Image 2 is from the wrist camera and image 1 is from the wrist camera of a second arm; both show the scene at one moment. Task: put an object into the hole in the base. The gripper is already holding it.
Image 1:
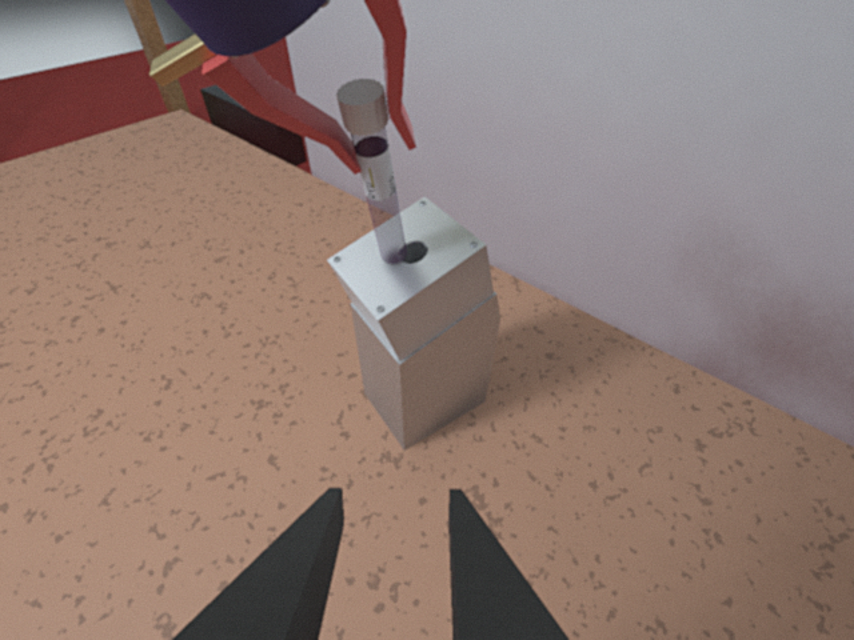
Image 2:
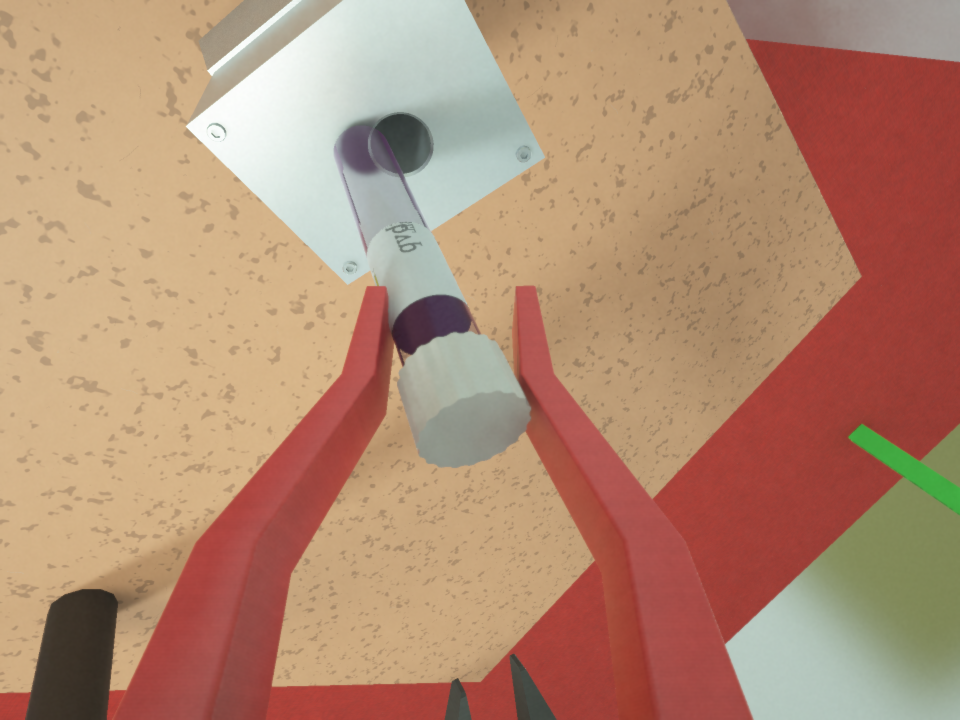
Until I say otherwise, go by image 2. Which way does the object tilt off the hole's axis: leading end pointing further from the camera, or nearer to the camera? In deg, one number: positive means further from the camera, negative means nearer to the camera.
-4

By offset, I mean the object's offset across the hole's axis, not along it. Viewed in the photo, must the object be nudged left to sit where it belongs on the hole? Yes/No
No

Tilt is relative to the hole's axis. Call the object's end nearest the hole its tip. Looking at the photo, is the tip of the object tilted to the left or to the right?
To the left.

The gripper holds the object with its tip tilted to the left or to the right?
The tip is tilted to the left.

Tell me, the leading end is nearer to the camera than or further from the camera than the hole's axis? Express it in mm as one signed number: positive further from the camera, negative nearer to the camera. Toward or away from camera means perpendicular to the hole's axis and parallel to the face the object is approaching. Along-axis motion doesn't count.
0

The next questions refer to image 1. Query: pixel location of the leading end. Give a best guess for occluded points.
(394, 255)

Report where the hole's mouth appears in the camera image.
(412, 252)

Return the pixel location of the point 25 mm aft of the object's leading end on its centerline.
(388, 227)

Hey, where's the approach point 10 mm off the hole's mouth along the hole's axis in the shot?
(408, 241)

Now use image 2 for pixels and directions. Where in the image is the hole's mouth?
(401, 146)

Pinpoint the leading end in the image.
(361, 152)

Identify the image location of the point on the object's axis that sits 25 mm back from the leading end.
(378, 193)

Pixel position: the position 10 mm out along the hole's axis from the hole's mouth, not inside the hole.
(404, 159)

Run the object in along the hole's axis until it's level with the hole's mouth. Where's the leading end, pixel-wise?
(361, 150)

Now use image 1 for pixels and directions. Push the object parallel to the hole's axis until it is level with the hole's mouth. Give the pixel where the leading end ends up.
(394, 256)

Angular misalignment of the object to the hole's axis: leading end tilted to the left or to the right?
left

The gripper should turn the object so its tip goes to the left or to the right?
So the tip goes to the right.
